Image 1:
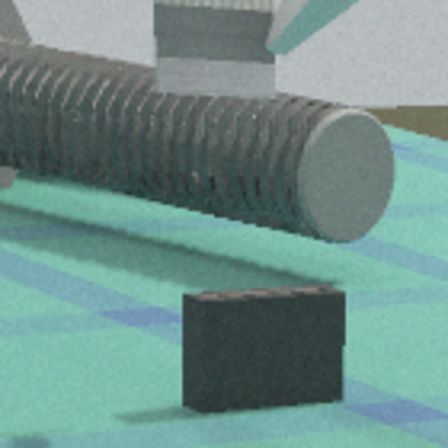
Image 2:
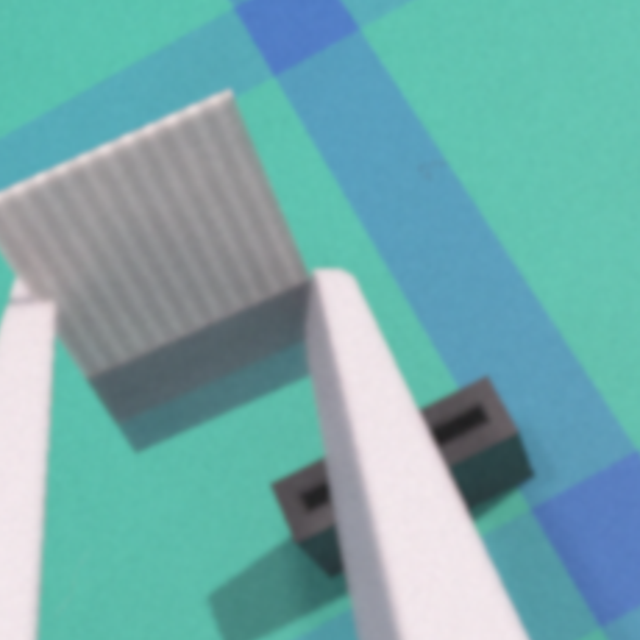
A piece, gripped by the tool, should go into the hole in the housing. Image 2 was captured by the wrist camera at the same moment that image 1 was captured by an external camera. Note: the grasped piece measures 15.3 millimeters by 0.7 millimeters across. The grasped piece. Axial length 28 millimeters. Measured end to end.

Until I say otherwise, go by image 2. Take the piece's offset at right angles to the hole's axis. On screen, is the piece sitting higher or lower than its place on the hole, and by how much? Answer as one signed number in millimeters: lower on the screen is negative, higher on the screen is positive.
-2 mm
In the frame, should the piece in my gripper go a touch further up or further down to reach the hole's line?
up
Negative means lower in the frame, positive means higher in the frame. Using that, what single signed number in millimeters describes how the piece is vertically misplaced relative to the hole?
-2 mm
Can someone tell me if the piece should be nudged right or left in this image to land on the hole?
It should be nudged right.
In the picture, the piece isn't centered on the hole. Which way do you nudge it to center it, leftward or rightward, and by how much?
Rightward, 6 mm
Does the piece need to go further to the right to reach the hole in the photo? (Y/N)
Y
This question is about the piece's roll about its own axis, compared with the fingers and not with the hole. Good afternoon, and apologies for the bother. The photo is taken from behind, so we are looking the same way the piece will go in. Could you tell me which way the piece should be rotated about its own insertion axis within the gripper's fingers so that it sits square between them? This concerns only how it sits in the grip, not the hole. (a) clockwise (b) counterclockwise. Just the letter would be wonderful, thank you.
a
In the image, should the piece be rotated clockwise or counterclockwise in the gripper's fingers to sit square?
clockwise
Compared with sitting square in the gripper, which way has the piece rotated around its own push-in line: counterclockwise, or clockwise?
It has rotated counterclockwise, by 16 degrees.
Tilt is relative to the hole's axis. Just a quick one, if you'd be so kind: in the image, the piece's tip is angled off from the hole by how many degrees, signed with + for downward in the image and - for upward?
+11°
